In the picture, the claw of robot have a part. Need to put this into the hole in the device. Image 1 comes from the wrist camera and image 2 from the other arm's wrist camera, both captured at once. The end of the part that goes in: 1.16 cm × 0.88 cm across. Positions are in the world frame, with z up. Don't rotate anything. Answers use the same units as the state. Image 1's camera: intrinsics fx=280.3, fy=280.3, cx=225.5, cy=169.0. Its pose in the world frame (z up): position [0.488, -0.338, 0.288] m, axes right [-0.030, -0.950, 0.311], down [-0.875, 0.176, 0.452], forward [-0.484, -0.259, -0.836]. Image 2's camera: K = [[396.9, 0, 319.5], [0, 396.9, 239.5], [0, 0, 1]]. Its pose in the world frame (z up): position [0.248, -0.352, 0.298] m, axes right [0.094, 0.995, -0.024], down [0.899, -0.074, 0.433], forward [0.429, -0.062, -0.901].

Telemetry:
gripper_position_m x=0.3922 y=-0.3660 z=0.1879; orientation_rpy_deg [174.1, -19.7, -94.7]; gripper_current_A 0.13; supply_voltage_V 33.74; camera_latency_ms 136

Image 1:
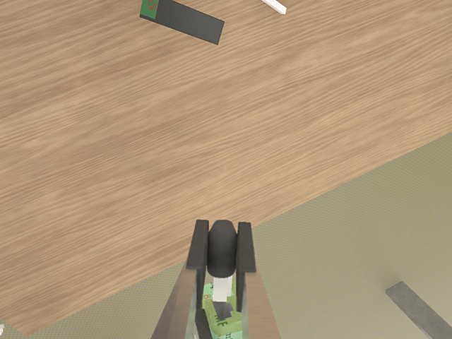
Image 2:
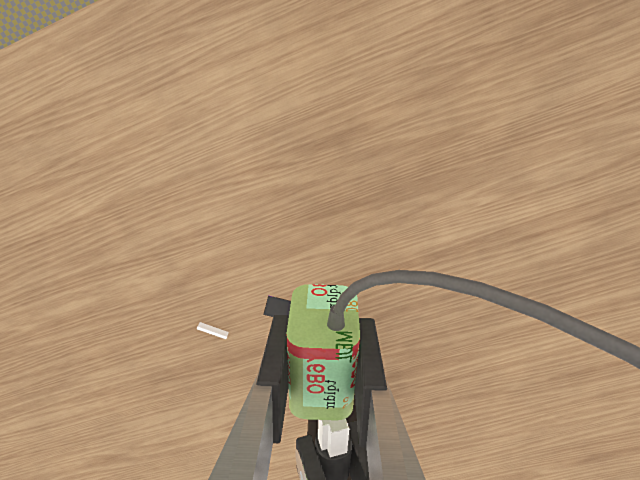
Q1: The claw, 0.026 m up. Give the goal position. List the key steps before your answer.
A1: Now at x=0.3922 y=-0.3660 z=0.1879
Move by x=0.0000 y=0.0000 z=0.0260
x: 0.3922 + 0.0000 = 0.3922
y: -0.3660 + 0.0000 = -0.3660
z: 0.1879 + 0.0260 = 0.2139
Answer: x=0.3922 y=-0.3660 z=0.2139
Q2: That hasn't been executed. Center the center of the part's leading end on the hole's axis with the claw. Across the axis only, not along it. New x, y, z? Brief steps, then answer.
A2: Now at x=0.3922 y=-0.3660 z=0.1879
Move by x=-0.0002 y=-0.0016 z=0.0001
x: 0.3922 - 0.0002 = 0.3920
y: -0.3660 - 0.0016 = -0.3676
z: 0.1879 + 0.0001 = 0.1880
Answer: x=0.3920 y=-0.3676 z=0.1880
